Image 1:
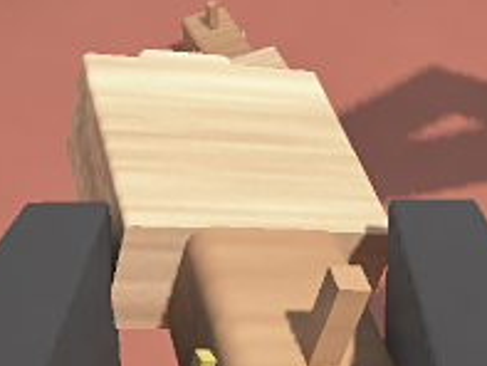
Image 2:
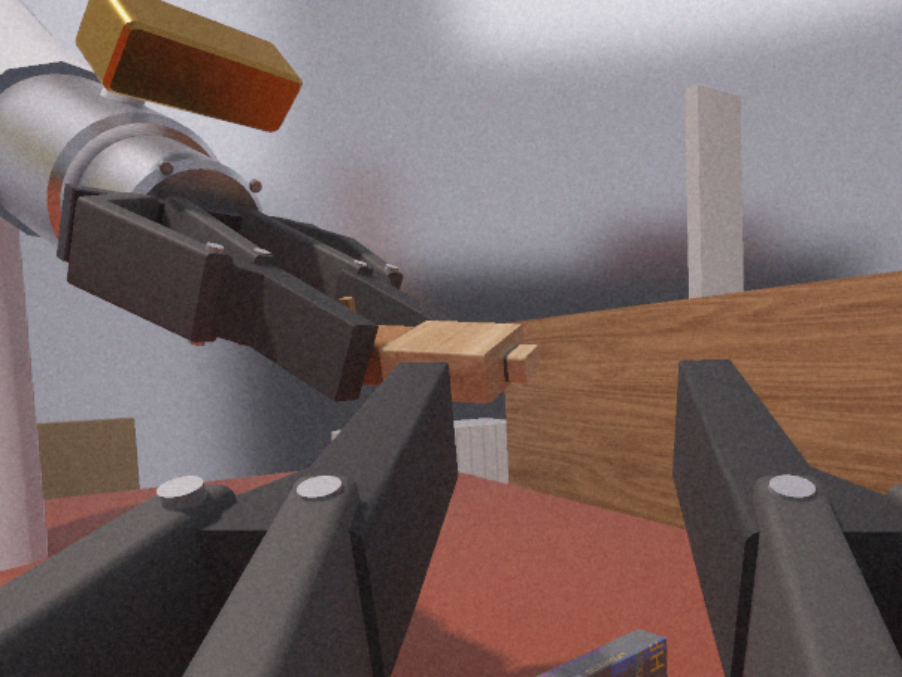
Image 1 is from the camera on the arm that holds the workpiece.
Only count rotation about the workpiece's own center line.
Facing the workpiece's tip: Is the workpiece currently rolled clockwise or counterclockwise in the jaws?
counterclockwise
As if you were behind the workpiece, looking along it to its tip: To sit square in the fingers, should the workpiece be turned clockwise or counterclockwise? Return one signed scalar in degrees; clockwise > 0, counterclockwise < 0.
-16
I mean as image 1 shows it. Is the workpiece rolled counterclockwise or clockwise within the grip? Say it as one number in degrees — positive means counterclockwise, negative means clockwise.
-16
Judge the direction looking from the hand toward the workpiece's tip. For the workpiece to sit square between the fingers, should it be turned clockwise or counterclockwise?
counterclockwise
